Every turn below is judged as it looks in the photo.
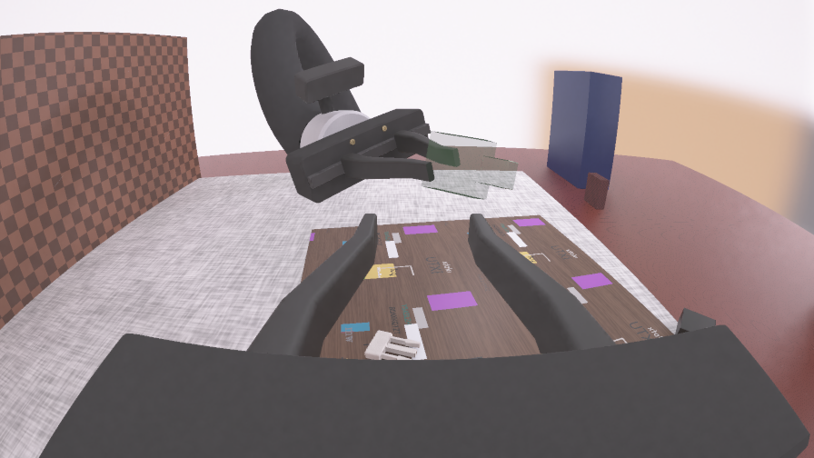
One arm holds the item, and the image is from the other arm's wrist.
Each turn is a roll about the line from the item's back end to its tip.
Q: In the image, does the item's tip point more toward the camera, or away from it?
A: toward
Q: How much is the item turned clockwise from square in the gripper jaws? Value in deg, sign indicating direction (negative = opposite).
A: +28.6
